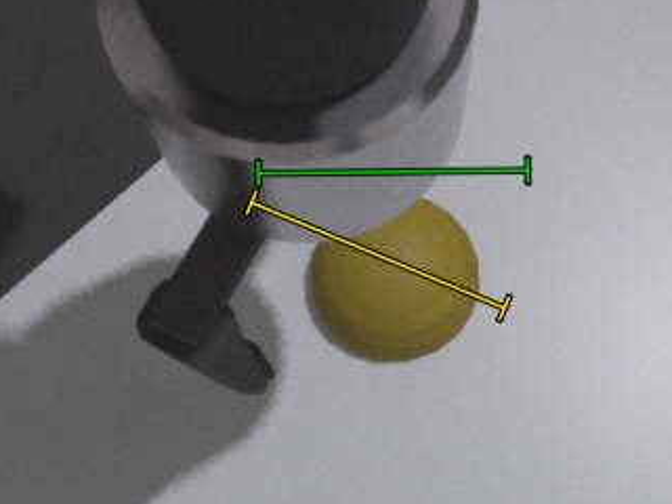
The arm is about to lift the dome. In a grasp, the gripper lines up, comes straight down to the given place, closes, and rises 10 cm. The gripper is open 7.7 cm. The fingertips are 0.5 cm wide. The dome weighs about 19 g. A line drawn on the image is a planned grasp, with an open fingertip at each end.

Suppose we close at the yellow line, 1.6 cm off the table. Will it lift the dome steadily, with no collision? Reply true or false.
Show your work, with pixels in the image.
Open fingertips: [251, 202] and [504, 308]
Way in: clear.
The fingers overlap it by 0.9 cm from their tips.
They meet a corner or a slope.
That's too steep for friction to hold.
Answer: false
